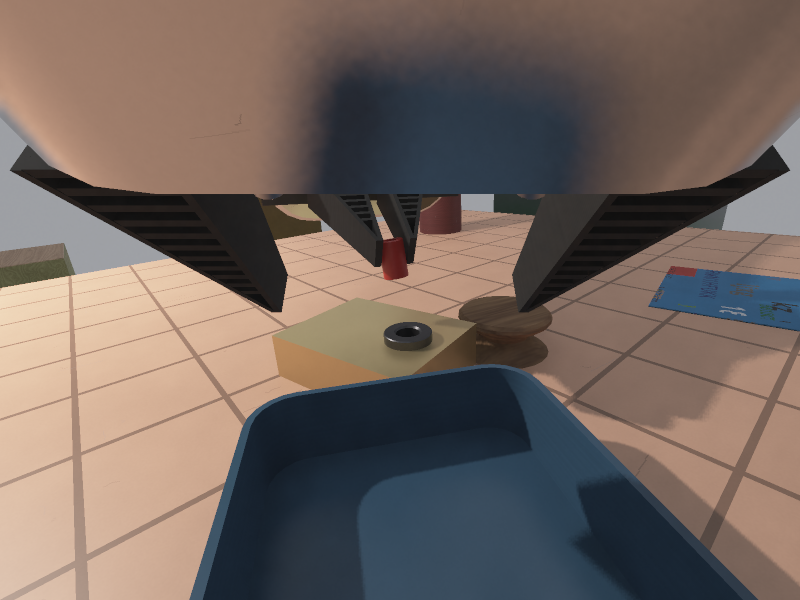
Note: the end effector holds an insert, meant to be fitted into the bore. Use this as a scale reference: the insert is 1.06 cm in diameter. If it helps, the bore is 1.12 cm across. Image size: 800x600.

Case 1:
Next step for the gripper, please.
Tilt the insert's tail end 6 degrees right and 4 degrees to the near side, pivoting on its bottom. Move the insert 3.7 mm right and 7.6 mm to the far side. Then push it straight in.
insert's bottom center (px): [396, 276]
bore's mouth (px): [407, 331]
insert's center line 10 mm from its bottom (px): [392, 253]
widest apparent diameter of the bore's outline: 24 px
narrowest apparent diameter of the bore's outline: 10 px
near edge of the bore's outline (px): [408, 336]
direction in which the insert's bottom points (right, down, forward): [0.16, 0.95, 0.27]
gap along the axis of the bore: 29.3 mm
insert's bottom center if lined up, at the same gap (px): [404, 271]
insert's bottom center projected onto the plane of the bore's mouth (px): [400, 338]
